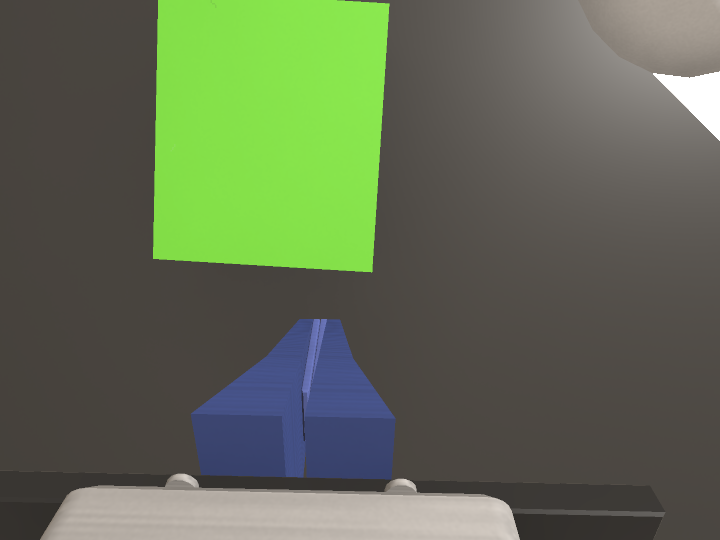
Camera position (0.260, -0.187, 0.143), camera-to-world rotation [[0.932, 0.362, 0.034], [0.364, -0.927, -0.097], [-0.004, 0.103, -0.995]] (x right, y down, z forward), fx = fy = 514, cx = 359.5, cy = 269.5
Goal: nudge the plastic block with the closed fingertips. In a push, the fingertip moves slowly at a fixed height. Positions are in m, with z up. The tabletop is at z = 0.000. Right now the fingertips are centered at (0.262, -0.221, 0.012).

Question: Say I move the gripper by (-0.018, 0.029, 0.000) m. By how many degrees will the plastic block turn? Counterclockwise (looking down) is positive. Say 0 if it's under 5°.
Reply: 0
